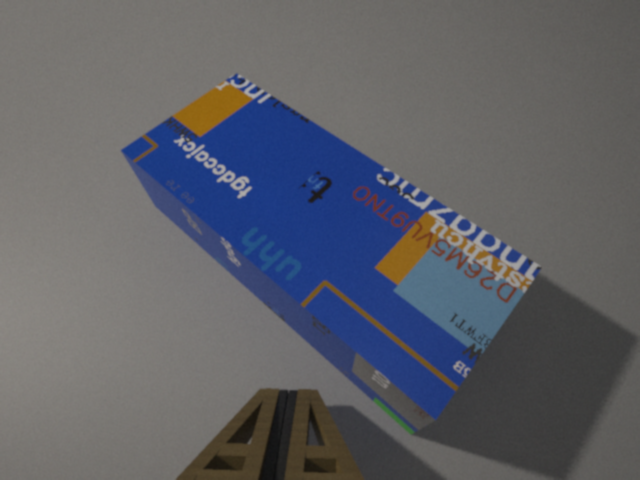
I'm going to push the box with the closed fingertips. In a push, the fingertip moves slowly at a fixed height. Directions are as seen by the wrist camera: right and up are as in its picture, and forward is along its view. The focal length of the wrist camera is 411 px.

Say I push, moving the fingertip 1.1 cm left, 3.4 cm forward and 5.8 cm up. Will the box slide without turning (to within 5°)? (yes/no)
no
